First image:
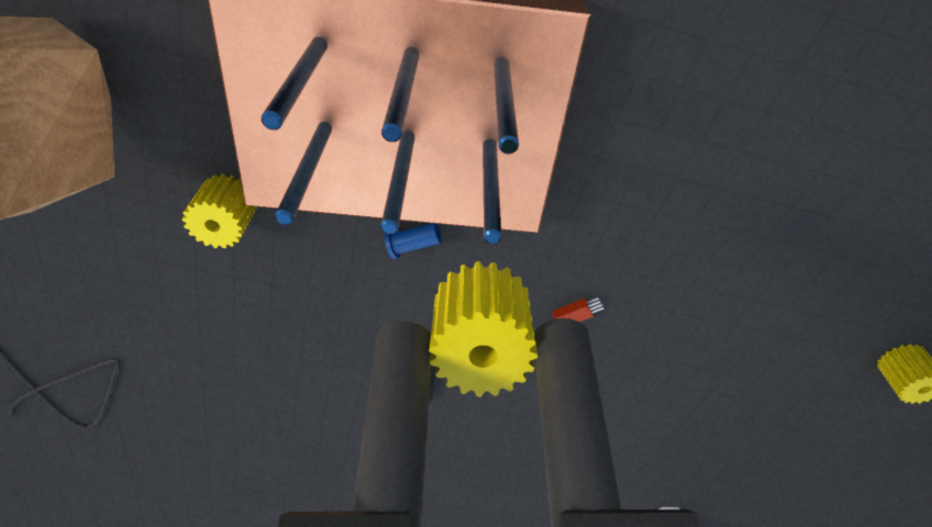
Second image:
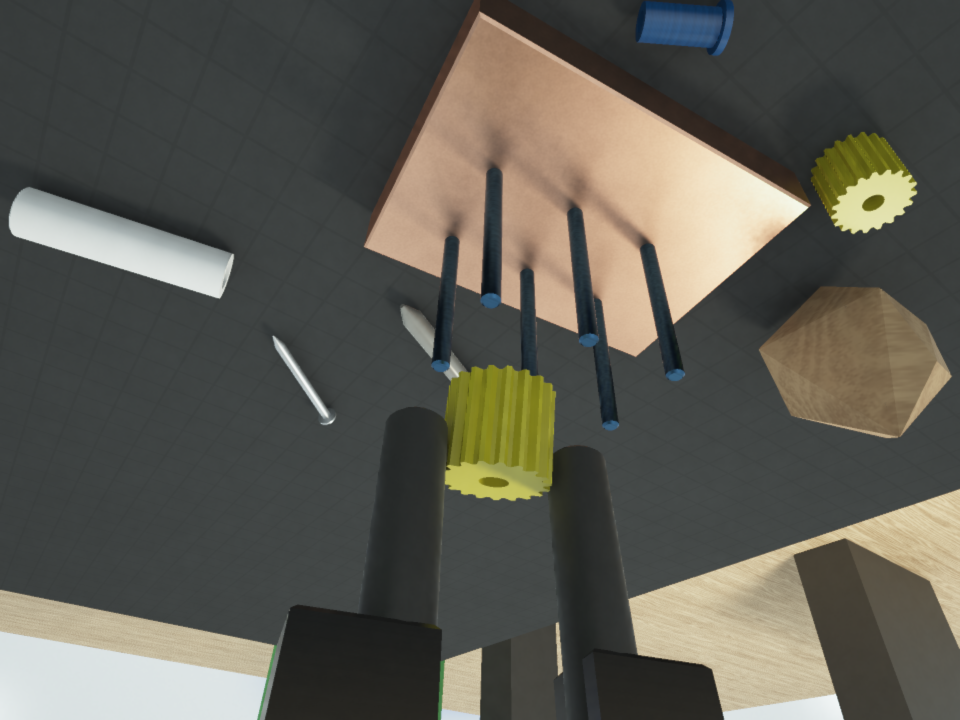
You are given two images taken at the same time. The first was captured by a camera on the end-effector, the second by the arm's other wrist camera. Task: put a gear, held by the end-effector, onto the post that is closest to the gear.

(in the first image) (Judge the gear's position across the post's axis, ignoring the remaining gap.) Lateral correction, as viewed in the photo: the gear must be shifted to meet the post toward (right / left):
Right
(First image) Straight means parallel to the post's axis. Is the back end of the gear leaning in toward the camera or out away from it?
toward
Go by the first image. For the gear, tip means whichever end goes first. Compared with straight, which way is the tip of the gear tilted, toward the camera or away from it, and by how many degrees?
Away from the camera, 10°
